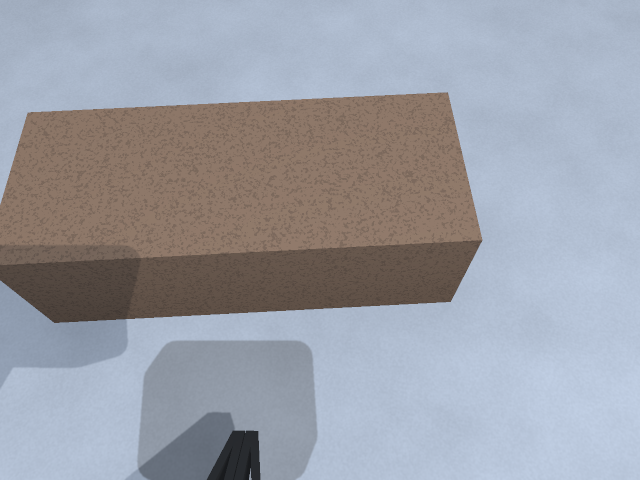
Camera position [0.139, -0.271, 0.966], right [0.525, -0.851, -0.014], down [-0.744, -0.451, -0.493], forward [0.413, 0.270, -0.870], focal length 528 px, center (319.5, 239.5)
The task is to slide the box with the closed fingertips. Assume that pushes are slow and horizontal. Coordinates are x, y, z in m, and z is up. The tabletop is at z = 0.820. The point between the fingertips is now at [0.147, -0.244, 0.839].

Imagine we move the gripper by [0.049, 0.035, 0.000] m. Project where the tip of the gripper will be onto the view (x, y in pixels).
[244, 216]

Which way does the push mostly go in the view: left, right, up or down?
up

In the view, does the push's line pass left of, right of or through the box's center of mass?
Through it

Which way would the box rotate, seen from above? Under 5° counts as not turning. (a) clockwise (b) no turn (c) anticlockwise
b

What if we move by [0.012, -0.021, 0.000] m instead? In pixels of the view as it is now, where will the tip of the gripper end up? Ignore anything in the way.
[351, 443]
